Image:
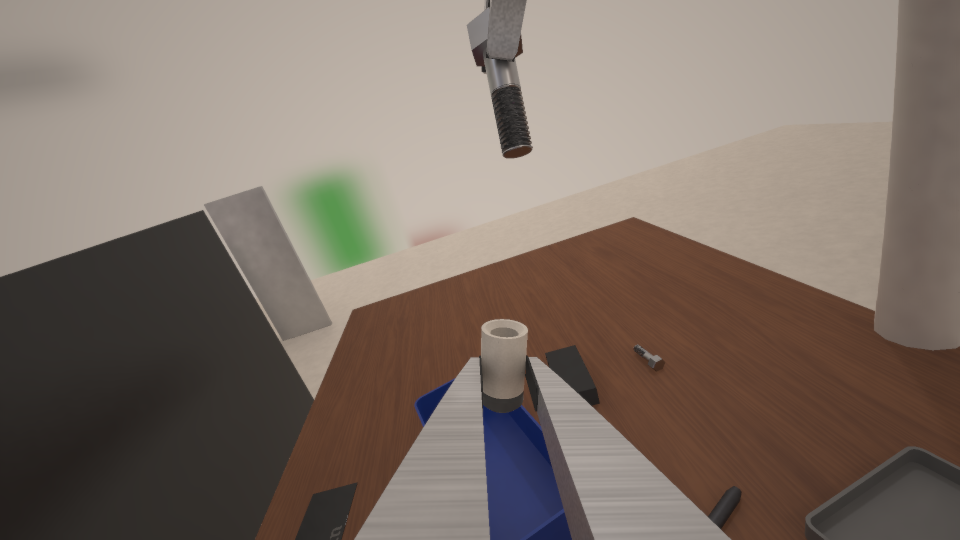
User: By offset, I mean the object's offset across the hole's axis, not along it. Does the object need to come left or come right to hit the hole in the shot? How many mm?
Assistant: Left, 1.5 mm

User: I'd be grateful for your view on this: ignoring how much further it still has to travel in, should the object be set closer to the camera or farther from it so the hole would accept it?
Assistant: farther

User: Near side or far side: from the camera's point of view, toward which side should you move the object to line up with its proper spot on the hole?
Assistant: Far side

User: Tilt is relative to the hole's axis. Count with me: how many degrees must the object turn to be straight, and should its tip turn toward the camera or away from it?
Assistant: 17 degrees, away from the camera.

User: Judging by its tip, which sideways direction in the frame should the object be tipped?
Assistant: Left
